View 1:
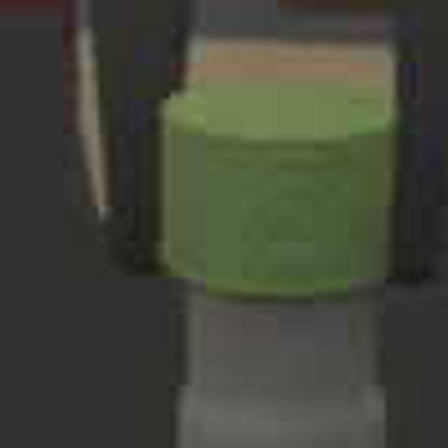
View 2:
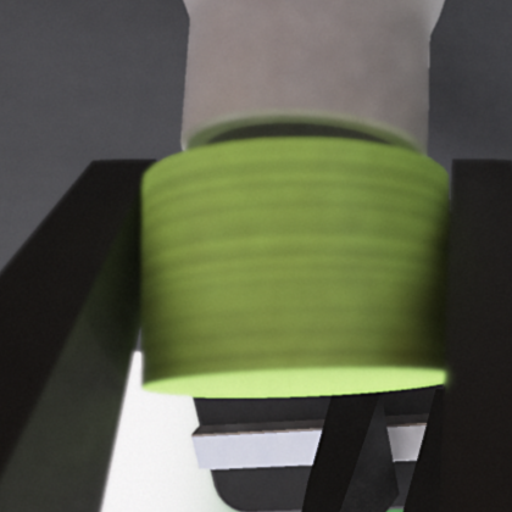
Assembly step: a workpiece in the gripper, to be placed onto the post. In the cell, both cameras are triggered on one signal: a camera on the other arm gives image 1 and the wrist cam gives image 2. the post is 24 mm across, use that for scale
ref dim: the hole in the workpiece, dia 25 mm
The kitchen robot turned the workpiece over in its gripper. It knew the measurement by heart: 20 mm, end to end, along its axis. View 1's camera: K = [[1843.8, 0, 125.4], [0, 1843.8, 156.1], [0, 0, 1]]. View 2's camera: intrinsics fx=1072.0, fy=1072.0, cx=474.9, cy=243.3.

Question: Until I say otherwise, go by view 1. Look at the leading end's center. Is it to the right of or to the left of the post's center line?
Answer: Left
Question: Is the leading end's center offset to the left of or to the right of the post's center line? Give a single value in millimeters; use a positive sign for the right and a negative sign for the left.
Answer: -0.7
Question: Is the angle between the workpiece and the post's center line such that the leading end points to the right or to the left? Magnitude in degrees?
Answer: Left, 3°
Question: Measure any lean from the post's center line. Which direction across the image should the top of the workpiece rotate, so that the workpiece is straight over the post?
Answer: Left
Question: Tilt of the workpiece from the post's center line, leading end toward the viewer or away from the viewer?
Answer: Away
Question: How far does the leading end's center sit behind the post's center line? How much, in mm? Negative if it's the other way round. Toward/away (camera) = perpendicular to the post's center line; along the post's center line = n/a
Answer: -0.5
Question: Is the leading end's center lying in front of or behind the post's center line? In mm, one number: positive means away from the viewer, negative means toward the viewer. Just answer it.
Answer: -0.5
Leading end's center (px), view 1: (274, 258)
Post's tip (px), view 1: (280, 274)
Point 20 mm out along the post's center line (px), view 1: (277, 123)
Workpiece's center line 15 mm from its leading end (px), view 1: (277, 147)
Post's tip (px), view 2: (306, 158)
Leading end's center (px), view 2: (299, 181)
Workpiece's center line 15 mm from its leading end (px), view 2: (302, 332)
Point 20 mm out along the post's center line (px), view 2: (297, 359)
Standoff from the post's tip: 2.3 mm
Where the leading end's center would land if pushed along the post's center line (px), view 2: (300, 160)
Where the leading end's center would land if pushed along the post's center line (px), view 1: (274, 275)
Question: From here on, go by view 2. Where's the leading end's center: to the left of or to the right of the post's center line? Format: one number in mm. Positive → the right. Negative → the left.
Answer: -0.6
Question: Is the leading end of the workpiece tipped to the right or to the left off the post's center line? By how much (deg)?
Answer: Left, 3°
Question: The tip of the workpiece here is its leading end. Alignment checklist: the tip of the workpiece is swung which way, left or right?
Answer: left
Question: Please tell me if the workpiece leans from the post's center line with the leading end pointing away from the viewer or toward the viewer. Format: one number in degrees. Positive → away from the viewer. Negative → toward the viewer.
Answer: -2
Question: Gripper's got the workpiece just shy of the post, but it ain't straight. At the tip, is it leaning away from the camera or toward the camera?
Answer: Toward
